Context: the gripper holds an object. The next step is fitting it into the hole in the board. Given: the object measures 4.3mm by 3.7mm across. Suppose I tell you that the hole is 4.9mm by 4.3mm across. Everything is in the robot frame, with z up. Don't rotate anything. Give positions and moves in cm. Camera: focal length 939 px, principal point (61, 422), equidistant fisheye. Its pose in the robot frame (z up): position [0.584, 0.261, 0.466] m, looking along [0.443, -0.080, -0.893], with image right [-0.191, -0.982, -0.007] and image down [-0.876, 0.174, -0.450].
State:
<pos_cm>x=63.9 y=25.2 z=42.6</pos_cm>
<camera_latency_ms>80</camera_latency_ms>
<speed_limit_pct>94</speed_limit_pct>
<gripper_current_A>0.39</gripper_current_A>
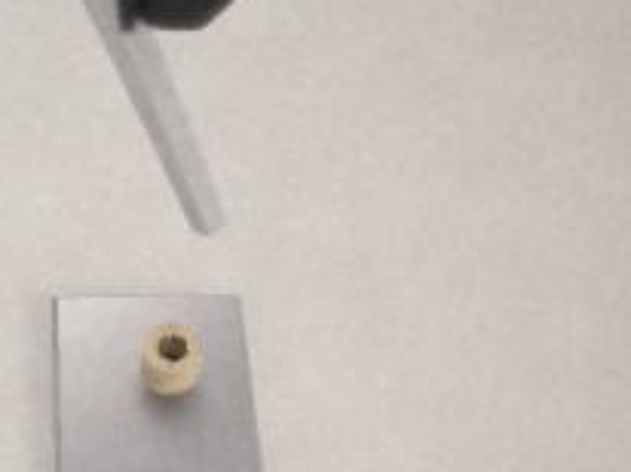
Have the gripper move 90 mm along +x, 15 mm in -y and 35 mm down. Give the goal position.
x=72.9 y=23.7 z=39.1

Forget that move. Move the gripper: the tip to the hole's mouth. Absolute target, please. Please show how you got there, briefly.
Now at x=63.9 y=25.2 z=42.6
Move by x=0.5 y=-0.1 z=-3.5
x: 63.9 + 0.5 = 64.4
y: 25.2 - 0.1 = 25.1
z: 42.6 - 3.5 = 39.1
Answer: x=64.4 y=25.1 z=39.1

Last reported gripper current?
0.39 A
